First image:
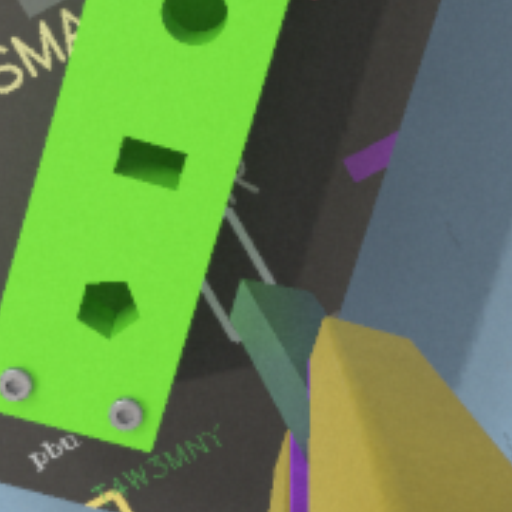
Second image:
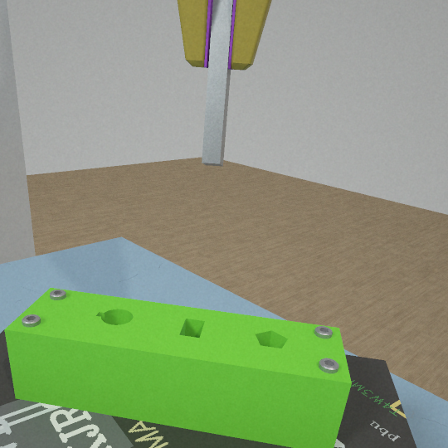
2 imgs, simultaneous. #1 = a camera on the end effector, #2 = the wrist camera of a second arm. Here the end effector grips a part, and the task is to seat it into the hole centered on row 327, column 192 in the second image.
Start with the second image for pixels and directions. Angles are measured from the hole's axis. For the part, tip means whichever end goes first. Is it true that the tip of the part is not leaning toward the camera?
No
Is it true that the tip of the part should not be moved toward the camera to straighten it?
Yes
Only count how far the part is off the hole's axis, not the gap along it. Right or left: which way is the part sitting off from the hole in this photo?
right
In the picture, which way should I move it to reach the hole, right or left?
left
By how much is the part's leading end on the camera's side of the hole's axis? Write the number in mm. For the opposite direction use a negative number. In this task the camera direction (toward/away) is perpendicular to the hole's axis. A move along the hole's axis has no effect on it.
-19.3
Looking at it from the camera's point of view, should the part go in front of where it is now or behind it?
front
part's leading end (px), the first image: [270, 304]
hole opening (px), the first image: [150, 163]
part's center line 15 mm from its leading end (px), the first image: [301, 355]
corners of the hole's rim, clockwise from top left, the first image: [123, 135], [188, 153], [176, 191], [112, 173]
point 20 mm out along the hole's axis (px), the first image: [137, 201]
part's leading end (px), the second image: [212, 164]
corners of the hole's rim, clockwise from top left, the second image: [185, 318], [204, 321], [199, 337], [179, 334]
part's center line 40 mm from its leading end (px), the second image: [223, 16]
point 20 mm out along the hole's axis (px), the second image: [196, 268]
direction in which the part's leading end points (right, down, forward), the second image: [-0.07, 0.97, 0.22]
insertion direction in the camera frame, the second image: [-0.06, 0.89, 0.45]
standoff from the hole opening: 45.7 mm
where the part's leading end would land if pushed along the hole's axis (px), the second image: [202, 299]
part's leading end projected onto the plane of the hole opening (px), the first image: [273, 198]
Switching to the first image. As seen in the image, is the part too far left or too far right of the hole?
Too far right
